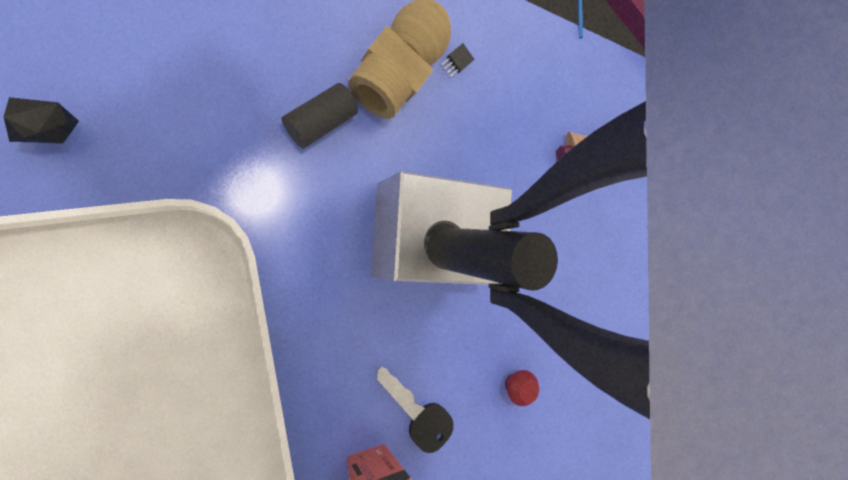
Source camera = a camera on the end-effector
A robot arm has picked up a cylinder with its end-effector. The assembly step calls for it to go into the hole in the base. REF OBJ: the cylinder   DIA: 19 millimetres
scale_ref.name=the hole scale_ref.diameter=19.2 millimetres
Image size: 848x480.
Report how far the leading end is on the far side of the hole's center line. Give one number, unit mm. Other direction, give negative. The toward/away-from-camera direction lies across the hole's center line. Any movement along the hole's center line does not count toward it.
-0.2
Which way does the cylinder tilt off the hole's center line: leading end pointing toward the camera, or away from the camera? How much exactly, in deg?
Toward, 1°
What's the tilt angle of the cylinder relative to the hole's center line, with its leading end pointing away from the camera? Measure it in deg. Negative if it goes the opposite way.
-1
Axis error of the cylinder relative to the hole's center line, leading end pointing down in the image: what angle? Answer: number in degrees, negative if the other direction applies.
-5
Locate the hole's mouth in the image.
[445, 243]
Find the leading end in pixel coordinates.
[446, 248]
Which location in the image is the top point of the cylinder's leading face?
[445, 227]
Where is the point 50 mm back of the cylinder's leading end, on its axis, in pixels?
[514, 258]
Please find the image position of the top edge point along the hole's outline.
[444, 222]
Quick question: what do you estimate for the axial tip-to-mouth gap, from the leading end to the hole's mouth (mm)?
1.0 mm
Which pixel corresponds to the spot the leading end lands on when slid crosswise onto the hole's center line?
[446, 243]
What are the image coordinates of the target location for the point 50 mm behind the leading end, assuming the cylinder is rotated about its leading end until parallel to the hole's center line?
[511, 246]
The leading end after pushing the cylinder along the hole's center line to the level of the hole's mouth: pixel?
[445, 248]
